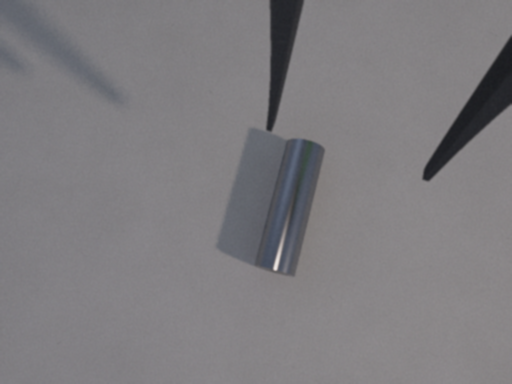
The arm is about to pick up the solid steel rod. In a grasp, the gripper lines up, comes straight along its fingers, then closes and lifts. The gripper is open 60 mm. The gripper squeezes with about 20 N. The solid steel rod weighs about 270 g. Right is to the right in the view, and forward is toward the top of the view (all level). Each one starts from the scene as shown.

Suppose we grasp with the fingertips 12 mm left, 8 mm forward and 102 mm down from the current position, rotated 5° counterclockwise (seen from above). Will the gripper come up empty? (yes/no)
no

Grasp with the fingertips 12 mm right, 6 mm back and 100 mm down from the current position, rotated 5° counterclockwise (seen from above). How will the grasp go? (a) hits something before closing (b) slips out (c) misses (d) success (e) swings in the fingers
a

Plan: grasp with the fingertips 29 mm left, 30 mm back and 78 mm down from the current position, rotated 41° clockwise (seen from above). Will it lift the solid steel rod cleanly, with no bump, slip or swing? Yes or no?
No

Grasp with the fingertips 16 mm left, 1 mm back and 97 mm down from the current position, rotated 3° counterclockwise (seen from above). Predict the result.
It's held firmly, and lifts cleanly.

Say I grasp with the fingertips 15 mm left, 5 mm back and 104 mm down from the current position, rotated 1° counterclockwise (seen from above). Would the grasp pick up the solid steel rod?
Yes.

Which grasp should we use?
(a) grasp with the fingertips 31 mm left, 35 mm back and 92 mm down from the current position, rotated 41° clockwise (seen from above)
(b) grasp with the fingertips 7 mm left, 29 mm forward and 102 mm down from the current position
(b)

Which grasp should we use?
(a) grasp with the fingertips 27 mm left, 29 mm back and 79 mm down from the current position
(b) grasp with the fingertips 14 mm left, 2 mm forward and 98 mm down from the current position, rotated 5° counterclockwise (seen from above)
(b)
